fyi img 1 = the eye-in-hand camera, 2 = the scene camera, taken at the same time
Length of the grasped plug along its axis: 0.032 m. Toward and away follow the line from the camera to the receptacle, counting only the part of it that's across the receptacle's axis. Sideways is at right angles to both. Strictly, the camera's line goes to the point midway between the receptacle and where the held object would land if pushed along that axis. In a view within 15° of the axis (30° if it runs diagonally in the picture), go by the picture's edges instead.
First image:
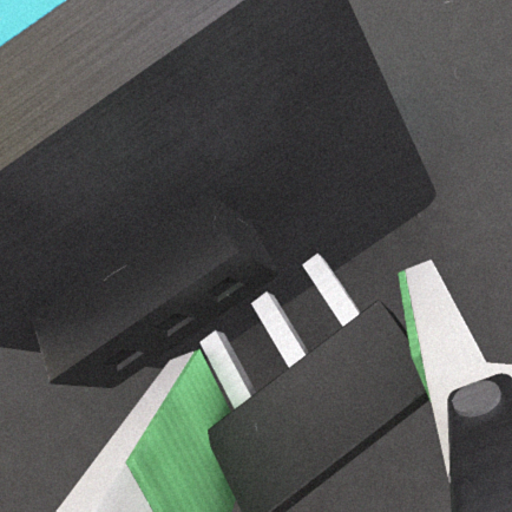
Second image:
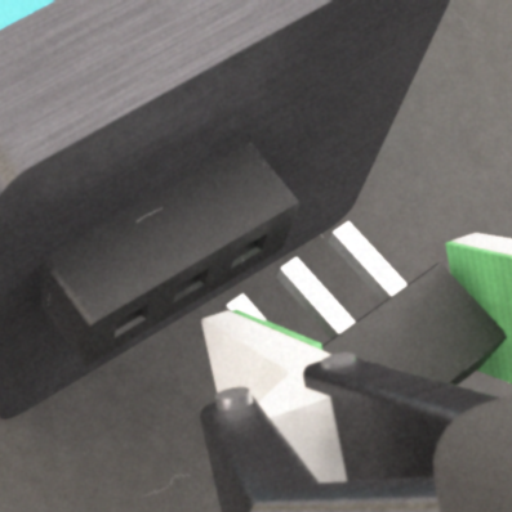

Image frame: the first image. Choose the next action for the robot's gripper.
Swing the grasped plug's rear end 3.9° left, pivoting on its leading end. Roll it 2.3° counterclockwise, as seen from its rear end. Move the grasped plug 17.1 mm left and 3.1 mm away from the camera. Then push it straight in.

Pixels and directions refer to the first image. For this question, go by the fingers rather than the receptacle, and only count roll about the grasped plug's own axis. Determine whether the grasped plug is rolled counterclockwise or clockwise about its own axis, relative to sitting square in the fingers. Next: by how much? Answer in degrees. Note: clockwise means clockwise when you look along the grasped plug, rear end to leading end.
Counterclockwise, 0.7°

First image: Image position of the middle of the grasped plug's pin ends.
(262, 299)

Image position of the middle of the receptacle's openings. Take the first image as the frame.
(171, 325)

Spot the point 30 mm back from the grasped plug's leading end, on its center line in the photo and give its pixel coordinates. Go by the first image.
(347, 439)

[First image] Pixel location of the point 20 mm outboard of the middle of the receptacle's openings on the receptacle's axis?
(210, 421)

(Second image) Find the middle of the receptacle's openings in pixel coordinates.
(191, 285)

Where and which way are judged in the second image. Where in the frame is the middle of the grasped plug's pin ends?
(286, 267)

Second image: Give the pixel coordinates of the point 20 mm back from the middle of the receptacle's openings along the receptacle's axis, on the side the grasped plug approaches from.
(263, 379)

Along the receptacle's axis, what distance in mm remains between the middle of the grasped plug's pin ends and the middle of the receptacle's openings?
4.8 mm

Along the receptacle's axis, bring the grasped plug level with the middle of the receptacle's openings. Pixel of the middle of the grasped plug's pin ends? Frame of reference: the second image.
(269, 246)

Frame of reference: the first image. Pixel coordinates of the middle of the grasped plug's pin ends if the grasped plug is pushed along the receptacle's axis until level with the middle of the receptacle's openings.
(252, 279)

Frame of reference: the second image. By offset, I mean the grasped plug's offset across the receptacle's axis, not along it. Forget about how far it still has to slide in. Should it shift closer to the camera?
Yes

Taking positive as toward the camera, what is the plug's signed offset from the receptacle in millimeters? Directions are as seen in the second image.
-9.7 mm
